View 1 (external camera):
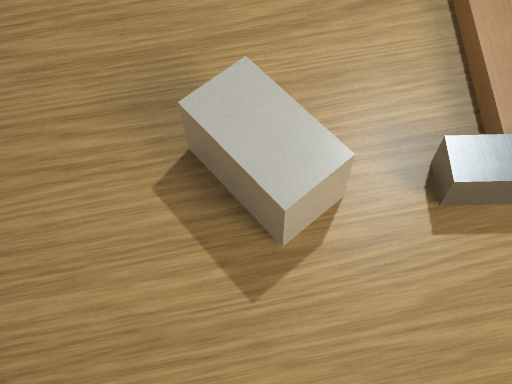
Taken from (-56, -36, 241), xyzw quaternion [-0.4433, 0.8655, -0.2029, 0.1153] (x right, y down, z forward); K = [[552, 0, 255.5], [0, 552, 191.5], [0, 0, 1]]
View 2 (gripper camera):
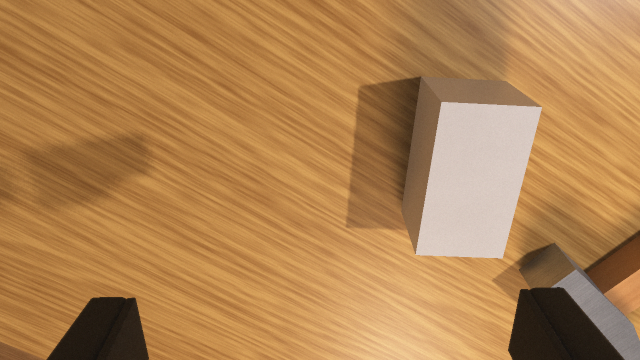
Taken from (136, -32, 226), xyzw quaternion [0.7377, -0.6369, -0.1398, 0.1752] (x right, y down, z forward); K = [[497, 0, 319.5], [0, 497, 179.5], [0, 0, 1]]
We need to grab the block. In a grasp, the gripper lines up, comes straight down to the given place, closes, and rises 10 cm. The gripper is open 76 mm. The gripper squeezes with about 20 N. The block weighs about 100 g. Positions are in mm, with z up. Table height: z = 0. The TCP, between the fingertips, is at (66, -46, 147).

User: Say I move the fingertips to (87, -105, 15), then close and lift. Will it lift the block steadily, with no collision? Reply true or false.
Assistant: true

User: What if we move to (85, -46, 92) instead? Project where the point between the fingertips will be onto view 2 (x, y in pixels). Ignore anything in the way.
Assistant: (333, 139)

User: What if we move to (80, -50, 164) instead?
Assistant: (371, 335)

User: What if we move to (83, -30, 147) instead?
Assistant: (262, 247)

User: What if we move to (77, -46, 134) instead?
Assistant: (334, 244)

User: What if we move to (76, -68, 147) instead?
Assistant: (448, 294)
